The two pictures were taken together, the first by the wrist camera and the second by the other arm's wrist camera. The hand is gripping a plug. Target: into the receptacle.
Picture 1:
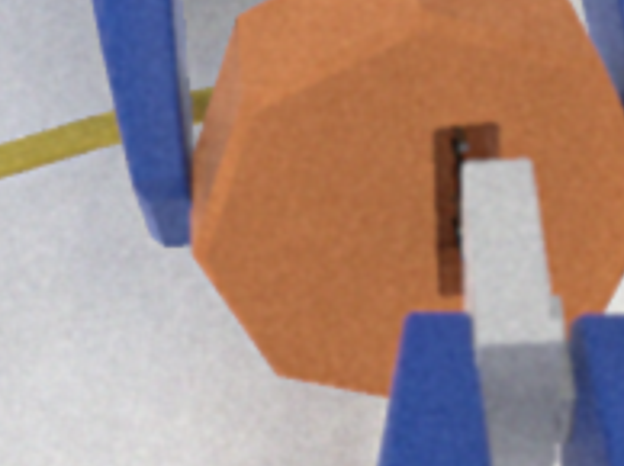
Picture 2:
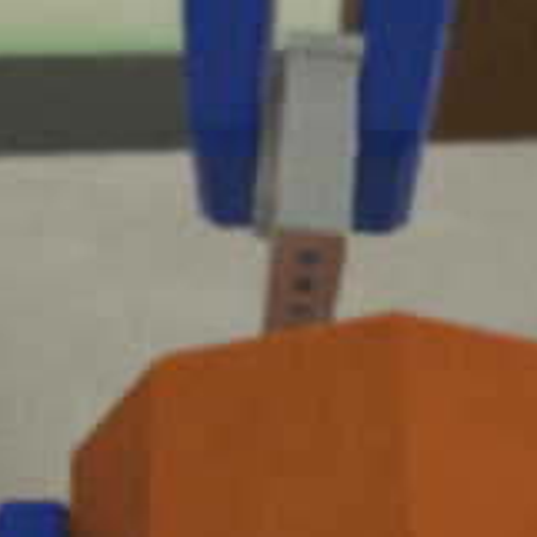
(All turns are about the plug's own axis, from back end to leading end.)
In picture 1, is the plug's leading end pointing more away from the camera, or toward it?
away

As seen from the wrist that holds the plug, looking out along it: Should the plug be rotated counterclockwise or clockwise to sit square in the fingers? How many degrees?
clockwise, 5 degrees

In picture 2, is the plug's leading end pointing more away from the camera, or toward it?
toward
